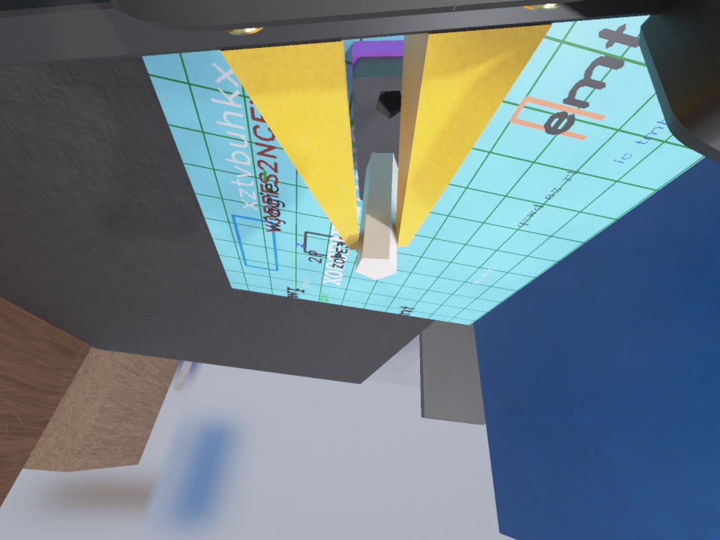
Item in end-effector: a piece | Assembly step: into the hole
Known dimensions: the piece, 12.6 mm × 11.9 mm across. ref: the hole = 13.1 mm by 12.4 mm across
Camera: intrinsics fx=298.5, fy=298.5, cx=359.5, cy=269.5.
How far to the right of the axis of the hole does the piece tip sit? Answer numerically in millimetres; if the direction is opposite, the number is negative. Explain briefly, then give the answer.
Tip at (382,164), hole at (389,104)
Gap along the axis ≈ 36.3 mm
Pushed straight in, it lands at (385,111)
Its miss has a component of 3.6 px to the left
Scale that way ≈ 2.26 px/mm
Offset = 3.6 / 2.26 = 1.6 mm
Final answer: -1.6
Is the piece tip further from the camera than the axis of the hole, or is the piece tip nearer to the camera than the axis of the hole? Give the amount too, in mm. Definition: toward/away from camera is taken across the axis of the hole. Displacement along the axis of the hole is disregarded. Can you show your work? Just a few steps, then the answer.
Tip at (382,164), hole at (389,104)
Gap along the axis ≈ 36.3 mm
Pushed straight in, it lands at (385,111)
Its miss has a component of 7.6 px further from the camera
Scale that way ≈ 2.24 px/mm
Offset = 7.6 / 2.24 = 3.4 mm
Final answer: 3.4 mm further
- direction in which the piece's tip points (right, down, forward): [0.08, -0.84, 0.53]
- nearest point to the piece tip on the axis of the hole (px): (387,157)
